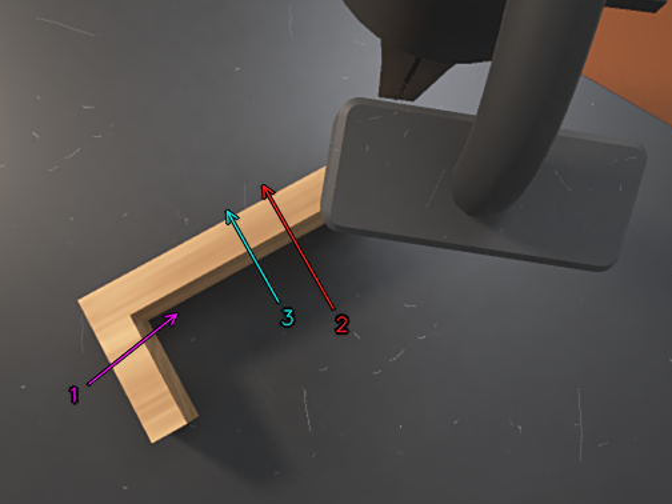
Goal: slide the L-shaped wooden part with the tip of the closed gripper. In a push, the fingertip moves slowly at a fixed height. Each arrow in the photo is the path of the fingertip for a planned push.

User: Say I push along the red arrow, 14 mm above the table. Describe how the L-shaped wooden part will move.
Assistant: It slides, and turns counterclockwise by about 25° (seen from above).
